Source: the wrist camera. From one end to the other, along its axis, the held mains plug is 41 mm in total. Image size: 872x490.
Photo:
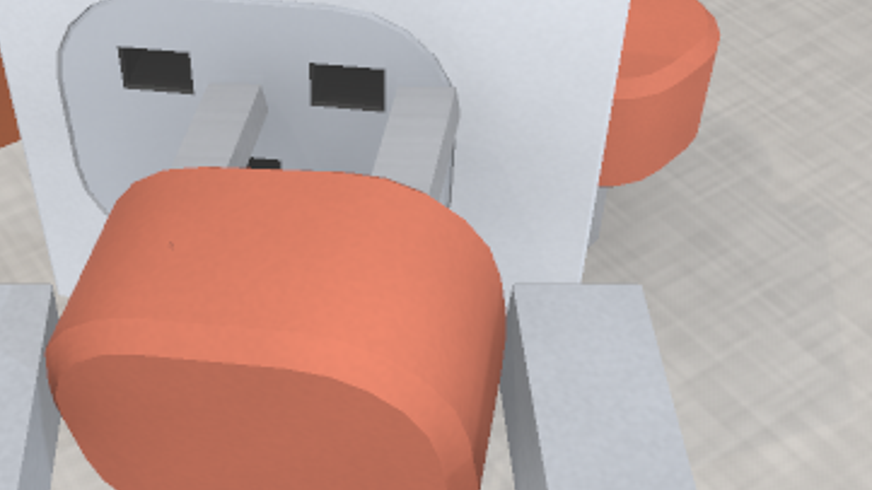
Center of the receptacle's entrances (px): x=255, y=142
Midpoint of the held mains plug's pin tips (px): x=347, y=156
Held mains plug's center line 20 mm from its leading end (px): x=305, y=289

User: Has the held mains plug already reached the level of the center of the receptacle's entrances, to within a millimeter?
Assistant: Yes
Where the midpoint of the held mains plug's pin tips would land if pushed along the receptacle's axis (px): x=349, y=151

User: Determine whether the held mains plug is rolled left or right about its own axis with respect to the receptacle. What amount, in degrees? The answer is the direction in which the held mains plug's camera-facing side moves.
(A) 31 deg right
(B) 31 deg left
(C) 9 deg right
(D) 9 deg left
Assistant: D

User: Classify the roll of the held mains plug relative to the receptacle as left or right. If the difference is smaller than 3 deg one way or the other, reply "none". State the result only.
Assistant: Left

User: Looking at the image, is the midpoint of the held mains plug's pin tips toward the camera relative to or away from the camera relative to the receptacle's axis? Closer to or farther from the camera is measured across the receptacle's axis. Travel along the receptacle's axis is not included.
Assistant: Toward

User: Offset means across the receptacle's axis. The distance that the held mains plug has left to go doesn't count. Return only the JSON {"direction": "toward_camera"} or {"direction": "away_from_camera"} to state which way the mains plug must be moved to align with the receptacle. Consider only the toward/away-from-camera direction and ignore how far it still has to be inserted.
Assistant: {"direction": "away_from_camera"}

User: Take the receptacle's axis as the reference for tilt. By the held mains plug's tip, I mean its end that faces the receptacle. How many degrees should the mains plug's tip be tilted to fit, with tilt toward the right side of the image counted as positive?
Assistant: -3°

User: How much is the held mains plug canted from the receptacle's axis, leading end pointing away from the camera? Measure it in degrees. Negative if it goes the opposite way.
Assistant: -5

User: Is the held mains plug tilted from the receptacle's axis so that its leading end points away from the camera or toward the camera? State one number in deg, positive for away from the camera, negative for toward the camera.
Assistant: -5
